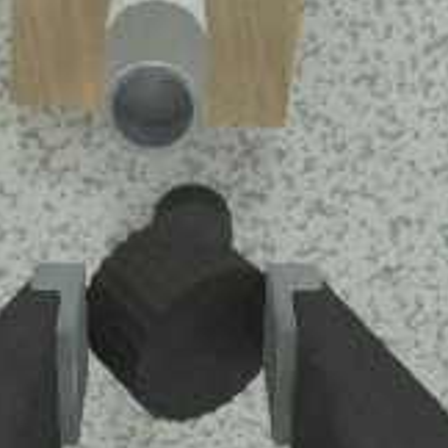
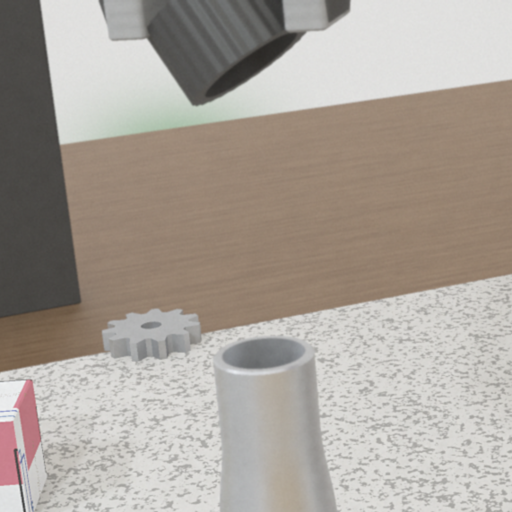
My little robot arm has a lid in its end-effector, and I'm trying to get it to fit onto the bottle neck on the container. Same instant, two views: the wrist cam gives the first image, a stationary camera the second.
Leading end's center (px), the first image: (153, 293)
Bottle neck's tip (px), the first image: (152, 110)
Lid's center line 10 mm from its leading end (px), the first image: (191, 328)
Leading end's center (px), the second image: (251, 65)
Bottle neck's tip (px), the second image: (263, 353)
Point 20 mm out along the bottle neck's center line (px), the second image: (254, 249)
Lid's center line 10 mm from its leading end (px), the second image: (220, 19)
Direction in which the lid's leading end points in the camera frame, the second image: [0.56, 0.83, -0.04]
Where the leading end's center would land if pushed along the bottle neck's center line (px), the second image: (275, 332)
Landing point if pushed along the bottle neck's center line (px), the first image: (158, 161)
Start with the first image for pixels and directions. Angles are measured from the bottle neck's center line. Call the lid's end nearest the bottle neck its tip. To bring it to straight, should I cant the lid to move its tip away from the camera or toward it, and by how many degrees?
Tip away from the camera, 6°
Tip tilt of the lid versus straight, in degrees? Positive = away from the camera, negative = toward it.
-6°
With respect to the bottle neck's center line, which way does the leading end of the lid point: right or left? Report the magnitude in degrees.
Left, 34°
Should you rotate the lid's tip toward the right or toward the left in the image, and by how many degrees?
Toward the right, 34°
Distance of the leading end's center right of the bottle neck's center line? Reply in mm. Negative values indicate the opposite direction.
+1
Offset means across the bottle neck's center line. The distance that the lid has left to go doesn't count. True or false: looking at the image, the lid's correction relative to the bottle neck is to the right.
False
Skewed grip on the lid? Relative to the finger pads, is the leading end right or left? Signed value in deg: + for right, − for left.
-34
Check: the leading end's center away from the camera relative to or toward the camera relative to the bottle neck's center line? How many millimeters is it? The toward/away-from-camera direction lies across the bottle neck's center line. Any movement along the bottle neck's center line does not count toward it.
Away, 10 mm
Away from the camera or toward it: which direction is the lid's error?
Away from the camera.
